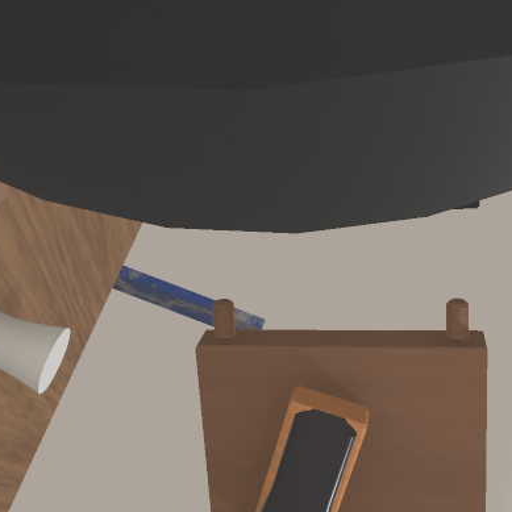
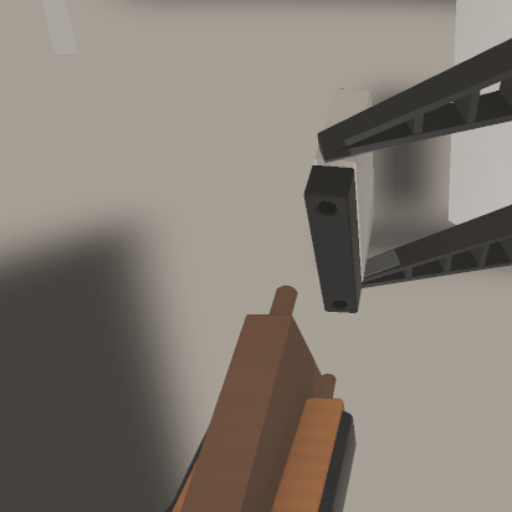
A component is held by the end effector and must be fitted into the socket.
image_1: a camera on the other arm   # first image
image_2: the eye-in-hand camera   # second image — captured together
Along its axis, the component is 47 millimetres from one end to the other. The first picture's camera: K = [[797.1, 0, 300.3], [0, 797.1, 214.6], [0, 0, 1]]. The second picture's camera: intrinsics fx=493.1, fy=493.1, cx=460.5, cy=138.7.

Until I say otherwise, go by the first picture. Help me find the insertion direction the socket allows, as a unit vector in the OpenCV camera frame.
[-0.05, -0.96, -0.27]
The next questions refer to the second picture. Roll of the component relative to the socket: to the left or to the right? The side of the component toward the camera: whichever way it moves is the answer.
left
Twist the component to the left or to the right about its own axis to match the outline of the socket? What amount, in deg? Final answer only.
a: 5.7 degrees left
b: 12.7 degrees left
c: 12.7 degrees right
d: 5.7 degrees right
d
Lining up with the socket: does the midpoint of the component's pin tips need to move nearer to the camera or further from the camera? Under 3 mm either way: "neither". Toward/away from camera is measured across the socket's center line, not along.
neither
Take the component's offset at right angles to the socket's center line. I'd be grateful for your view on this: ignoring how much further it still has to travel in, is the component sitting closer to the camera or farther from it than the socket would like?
farther
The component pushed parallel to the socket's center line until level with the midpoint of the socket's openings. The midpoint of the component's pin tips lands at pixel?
(327, 266)
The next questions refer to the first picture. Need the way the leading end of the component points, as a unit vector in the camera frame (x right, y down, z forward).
[-0.05, -0.96, -0.27]
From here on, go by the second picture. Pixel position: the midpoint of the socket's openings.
(334, 263)
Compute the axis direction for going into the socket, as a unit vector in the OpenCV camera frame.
[0.01, -0.70, 0.72]
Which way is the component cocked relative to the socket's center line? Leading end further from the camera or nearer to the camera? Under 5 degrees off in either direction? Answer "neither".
neither
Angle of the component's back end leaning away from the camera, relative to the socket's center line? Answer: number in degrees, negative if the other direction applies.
0.0
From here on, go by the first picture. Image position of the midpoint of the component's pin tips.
(337, 301)
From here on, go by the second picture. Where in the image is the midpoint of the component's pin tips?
(311, 338)
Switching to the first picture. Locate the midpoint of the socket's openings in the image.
(324, 208)
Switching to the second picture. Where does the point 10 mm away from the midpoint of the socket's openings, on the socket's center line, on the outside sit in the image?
(326, 299)
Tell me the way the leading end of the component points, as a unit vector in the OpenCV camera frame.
[0.01, -0.70, 0.72]
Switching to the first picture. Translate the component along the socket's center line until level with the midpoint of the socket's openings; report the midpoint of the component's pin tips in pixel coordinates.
(333, 205)
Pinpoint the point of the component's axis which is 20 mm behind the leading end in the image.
(341, 395)
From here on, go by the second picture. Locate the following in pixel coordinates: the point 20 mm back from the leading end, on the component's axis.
(288, 436)
